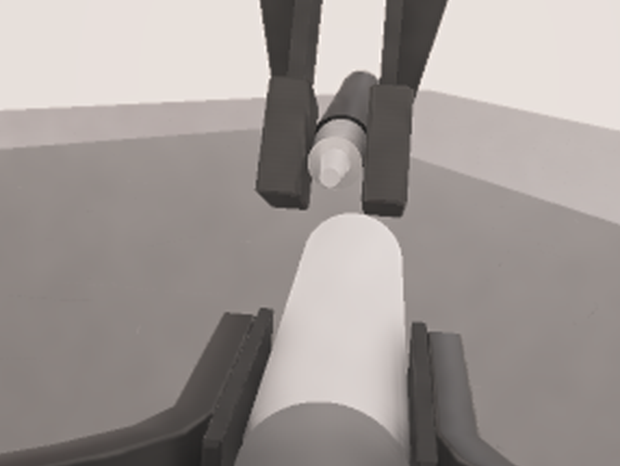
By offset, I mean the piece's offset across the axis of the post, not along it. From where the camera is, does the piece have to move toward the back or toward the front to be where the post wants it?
front
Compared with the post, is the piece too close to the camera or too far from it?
Too far
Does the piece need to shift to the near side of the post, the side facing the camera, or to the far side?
near
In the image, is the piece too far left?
No
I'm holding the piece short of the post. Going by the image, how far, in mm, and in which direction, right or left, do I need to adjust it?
6.4 mm, left
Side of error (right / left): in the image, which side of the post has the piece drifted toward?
Right
